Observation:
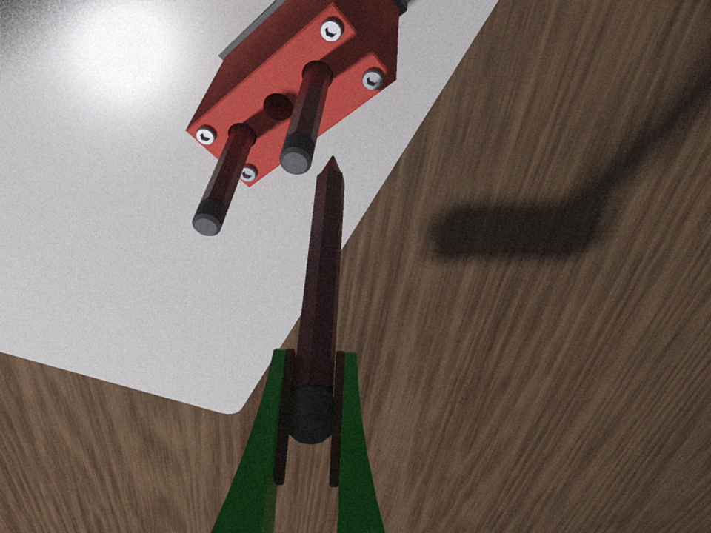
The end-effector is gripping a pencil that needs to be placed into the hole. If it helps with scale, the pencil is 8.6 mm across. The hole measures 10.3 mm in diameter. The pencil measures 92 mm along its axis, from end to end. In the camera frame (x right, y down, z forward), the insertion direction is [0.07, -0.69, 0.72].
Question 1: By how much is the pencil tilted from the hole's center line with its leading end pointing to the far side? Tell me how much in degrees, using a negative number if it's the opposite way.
-0.7
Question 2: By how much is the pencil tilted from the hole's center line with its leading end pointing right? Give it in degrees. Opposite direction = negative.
-3.1
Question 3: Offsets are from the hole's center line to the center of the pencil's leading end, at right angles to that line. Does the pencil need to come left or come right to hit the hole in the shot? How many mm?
Left, 20.7 mm
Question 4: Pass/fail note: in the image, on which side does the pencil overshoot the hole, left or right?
Right
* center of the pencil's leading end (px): (332, 156)
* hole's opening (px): (278, 107)
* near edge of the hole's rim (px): (281, 93)
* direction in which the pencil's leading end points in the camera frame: [0.02, -0.71, 0.70]
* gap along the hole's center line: 28.9 mm
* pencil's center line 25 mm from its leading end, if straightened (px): (323, 207)
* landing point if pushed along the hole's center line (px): (341, 109)
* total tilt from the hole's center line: 3.2 degrees
